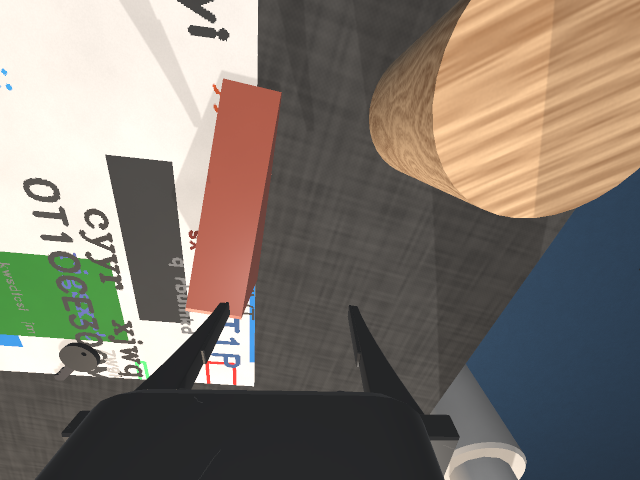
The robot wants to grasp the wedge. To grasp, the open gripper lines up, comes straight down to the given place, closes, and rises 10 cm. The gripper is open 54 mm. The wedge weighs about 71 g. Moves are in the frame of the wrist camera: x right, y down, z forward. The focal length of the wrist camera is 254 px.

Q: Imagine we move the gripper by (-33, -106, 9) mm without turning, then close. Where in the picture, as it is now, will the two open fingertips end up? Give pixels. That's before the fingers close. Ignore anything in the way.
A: (169, 87) and (280, 92)

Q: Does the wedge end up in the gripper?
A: No

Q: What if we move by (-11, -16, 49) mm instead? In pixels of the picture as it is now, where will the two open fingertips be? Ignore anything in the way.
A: (239, 262) and (322, 264)

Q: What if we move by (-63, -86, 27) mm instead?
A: (133, 141) and (230, 145)

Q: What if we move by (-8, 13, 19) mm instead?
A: (226, 322) and (328, 325)

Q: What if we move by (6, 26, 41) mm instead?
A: (262, 332) and (349, 334)

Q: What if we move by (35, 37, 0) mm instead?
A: (305, 390) and (423, 391)

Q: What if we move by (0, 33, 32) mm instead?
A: (249, 349) and (342, 351)

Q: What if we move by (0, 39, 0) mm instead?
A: (229, 394) and (348, 396)

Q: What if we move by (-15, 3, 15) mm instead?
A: (211, 306) and (316, 309)
